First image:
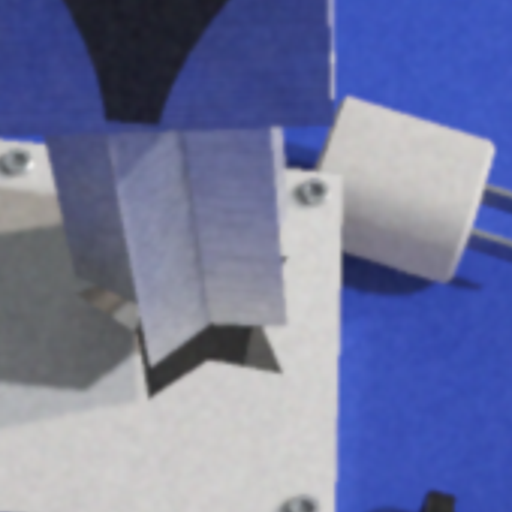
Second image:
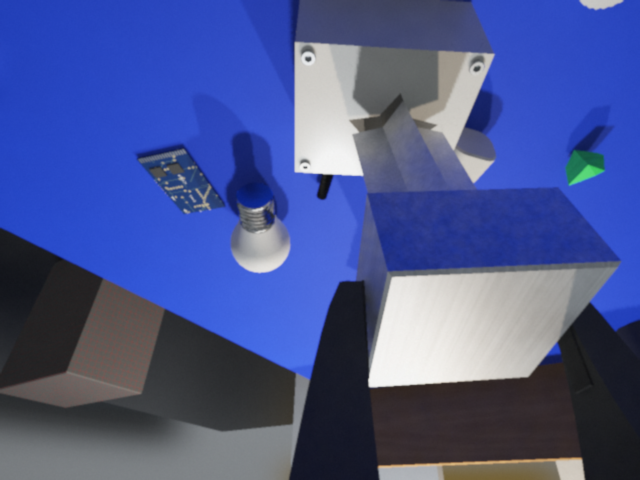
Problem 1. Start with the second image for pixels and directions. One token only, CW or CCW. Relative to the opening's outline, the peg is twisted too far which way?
CCW
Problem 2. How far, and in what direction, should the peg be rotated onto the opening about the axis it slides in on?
2 degrees clockwise
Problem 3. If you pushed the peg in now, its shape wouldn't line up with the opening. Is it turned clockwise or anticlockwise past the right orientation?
It's turned anticlockwise past it.
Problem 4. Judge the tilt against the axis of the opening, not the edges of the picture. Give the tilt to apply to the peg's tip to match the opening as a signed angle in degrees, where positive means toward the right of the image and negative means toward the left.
+8°
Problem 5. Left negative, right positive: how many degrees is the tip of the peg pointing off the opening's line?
-8°
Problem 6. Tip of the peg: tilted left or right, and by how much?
Left by 8°
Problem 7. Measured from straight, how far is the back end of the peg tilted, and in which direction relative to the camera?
8°, toward the camera
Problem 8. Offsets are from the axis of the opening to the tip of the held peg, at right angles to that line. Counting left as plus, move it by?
2 mm
